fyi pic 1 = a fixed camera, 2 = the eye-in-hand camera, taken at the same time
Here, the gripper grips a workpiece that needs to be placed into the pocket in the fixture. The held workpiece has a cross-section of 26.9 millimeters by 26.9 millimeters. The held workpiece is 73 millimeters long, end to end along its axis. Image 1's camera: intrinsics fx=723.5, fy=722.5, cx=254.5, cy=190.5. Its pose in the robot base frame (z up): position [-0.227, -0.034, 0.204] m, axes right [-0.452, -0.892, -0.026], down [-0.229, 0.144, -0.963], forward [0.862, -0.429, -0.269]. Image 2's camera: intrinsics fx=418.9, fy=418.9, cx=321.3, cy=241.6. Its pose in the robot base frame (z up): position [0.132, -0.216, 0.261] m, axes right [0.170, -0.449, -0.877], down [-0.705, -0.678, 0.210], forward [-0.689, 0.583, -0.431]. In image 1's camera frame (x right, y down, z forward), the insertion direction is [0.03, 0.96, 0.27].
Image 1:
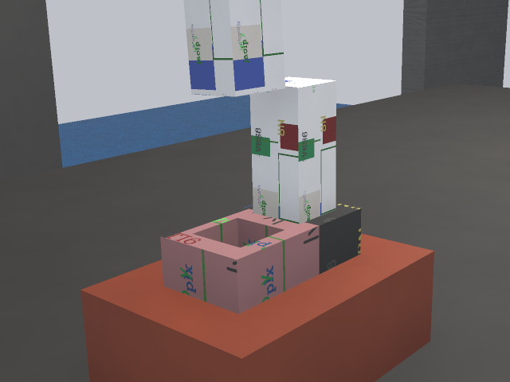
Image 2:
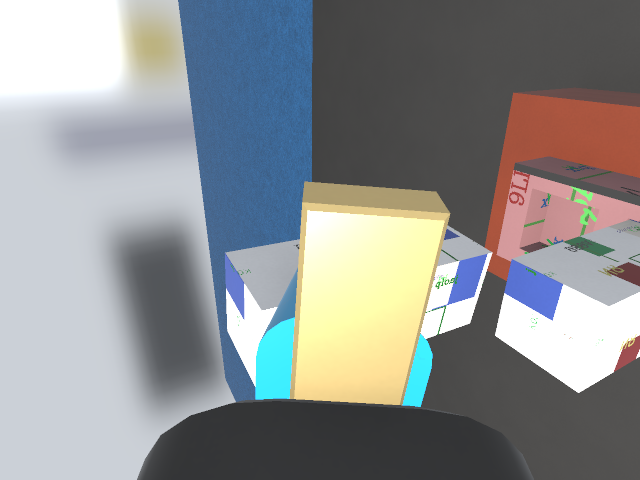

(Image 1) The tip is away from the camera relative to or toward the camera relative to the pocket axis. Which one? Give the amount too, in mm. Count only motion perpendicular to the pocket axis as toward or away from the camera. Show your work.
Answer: Image 1: tip at (238, 91), pocket at (238, 231)
Image 2: tip at (450, 268), pocket at (555, 230)
Let g be the gap along the axis, d the offset away from image 1's camera, and s the offset to the right in image 1
s ≈ 1.7 mm
In image 1 it looks 56.5 mm out along the axis: 0.95 g + 0.32 d = 56.5
In image 2 it looks 33.0 mm out along the axis: 0.59 g - 0.8 d - 0.09 s = 33.0
Solving: g = 58.8 mm, d = 1.9 mm
Answer: Away, 1.9 mm
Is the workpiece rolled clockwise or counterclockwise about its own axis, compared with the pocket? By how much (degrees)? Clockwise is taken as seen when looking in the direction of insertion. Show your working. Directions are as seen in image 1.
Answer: Across its tip, its midline runs from (212, 95) to (262, 87)
Matched to the pocket, that would run from (214, 95) to (260, 87)
So it's rolled about 5° clockwise
Answer: Clockwise, 5°
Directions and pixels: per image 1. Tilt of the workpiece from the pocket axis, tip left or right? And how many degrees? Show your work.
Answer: Tip at (238, 91)
30 mm back along its center line: (233, 15)
If it were straight, that would be at (235, 15)
The difference has a component of 2.8 px left
At about 2.55 px/mm, that's 2.8 / 2.55 = 1.1 mm
Its rear end leans asin(1.1 / 30) = 2° that way, so its tip points right
Answer: Right, 2°
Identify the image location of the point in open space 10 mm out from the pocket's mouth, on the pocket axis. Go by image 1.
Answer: (238, 209)
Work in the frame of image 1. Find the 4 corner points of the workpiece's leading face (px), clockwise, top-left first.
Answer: (191, 94), (240, 86), (285, 88), (235, 96)
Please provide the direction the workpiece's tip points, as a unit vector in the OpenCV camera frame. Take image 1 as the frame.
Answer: [0.06, 0.97, 0.24]
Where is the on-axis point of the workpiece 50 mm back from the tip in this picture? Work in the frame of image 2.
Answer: (319, 302)
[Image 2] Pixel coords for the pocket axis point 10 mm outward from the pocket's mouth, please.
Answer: (538, 235)
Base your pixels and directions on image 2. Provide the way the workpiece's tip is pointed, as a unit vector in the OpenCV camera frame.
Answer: [0.88, -0.16, 0.45]
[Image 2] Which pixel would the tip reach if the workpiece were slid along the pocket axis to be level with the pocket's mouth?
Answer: (561, 232)
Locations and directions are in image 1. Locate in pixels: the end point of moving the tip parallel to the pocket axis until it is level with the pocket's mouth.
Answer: (242, 230)
